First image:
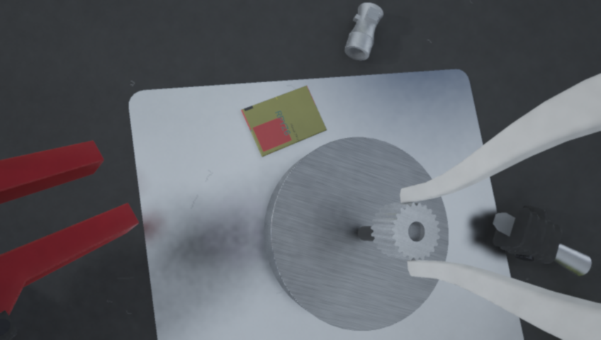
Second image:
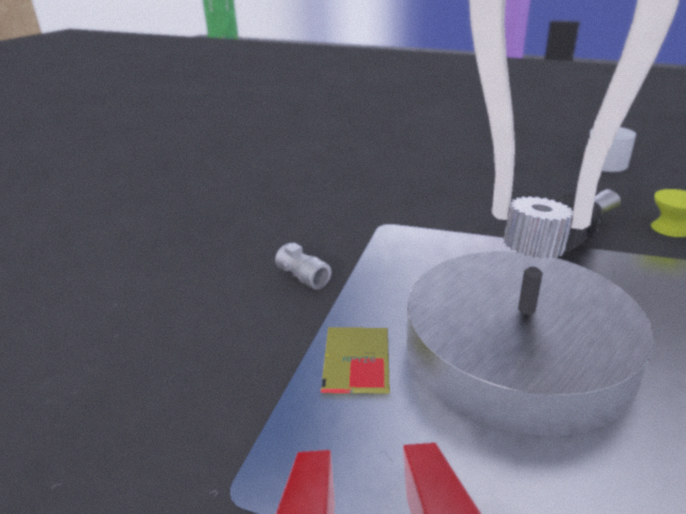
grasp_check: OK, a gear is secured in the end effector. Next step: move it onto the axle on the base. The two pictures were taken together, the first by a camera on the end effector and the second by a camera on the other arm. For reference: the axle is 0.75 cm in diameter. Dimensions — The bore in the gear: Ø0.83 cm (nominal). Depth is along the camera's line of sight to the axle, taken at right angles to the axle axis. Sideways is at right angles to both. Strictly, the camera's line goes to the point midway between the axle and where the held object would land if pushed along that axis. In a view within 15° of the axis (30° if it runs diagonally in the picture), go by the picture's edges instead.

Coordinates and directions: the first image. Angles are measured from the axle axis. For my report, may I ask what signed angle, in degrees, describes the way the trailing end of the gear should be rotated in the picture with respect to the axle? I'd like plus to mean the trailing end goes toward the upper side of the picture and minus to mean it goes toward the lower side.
+3°

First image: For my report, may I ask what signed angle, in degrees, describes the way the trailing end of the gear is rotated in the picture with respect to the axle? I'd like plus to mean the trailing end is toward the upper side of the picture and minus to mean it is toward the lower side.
-3°

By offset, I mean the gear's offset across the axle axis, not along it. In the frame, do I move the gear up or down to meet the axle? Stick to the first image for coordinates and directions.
down

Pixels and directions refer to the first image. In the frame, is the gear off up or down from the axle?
up

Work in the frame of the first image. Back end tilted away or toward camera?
away

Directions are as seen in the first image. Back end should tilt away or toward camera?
toward
